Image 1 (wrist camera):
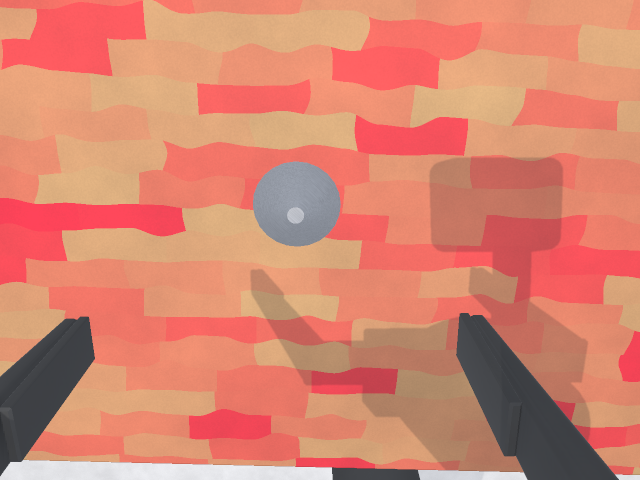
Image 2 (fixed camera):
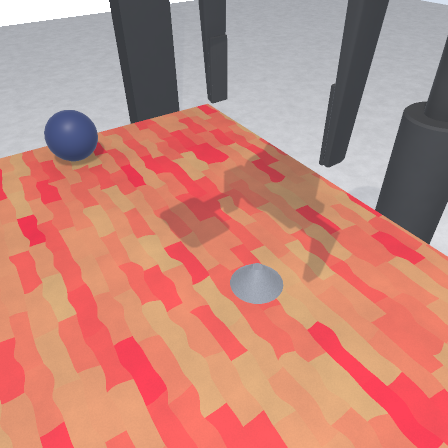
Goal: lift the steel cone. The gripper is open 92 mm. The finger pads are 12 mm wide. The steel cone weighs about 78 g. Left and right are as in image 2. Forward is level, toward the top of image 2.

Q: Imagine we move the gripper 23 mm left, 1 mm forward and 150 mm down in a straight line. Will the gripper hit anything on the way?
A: Yes.
